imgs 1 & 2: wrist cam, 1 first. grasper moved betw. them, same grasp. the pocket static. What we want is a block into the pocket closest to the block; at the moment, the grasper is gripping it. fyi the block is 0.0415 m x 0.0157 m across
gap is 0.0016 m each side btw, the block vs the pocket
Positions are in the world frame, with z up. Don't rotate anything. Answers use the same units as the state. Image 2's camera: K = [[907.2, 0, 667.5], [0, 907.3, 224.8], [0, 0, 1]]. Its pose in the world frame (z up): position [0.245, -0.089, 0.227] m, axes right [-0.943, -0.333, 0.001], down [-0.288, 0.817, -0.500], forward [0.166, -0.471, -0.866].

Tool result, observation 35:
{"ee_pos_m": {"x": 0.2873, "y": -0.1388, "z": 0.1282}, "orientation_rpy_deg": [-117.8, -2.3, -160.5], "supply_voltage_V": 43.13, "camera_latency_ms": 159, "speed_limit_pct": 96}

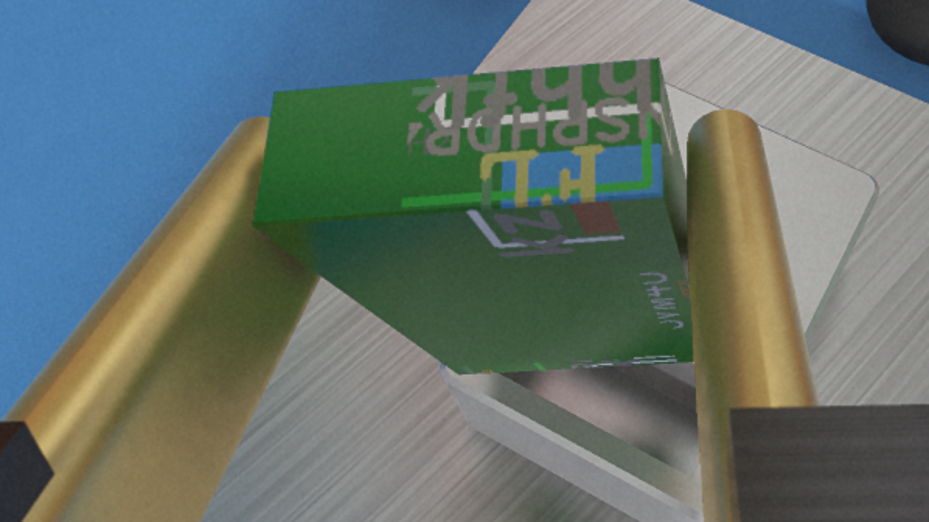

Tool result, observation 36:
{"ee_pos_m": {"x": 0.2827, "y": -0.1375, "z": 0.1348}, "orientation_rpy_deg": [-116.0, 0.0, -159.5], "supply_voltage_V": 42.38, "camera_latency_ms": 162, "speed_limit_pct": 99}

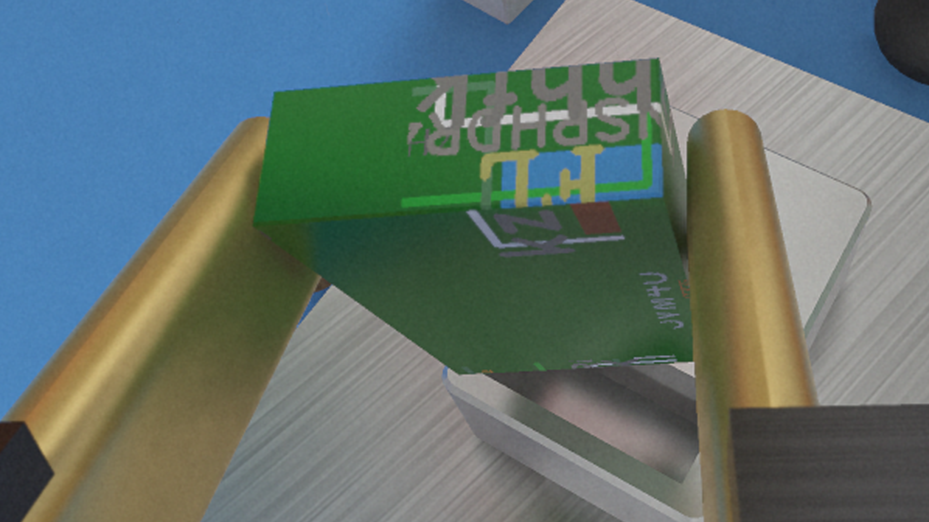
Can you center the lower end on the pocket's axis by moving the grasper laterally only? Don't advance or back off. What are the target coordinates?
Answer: {"x": 0.2810, "y": -0.1371, "z": 0.1348}
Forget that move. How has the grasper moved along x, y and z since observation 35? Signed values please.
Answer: {"x": -0.0046, "y": 0.0013, "z": 0.0066}
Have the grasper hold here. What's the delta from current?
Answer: {"x": 0.0000, "y": 0.0000, "z": 0.0000}
